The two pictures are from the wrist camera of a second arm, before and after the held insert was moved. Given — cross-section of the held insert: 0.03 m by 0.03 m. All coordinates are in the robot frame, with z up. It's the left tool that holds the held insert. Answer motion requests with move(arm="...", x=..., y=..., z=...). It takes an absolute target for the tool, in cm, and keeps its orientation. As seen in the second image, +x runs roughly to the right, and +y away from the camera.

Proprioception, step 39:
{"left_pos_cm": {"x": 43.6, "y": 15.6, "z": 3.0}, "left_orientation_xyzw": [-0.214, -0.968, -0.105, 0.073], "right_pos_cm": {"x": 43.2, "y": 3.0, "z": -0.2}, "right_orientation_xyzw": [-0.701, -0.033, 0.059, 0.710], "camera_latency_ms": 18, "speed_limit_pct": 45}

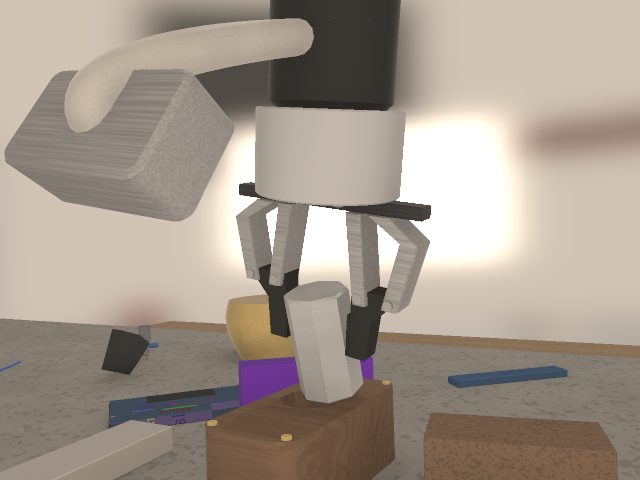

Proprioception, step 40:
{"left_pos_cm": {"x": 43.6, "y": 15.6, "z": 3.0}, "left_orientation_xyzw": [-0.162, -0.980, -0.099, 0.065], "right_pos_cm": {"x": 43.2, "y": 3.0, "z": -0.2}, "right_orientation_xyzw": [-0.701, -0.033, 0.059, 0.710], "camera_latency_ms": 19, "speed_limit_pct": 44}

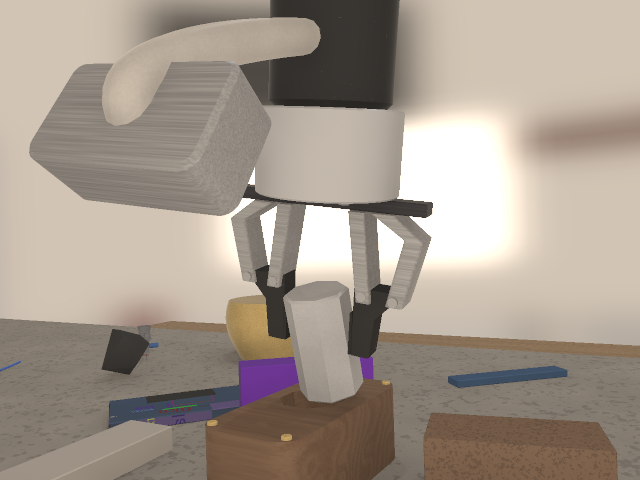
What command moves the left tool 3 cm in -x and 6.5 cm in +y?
move(arm="left", x=40.6, y=22.1, z=3.0)

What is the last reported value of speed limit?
44%
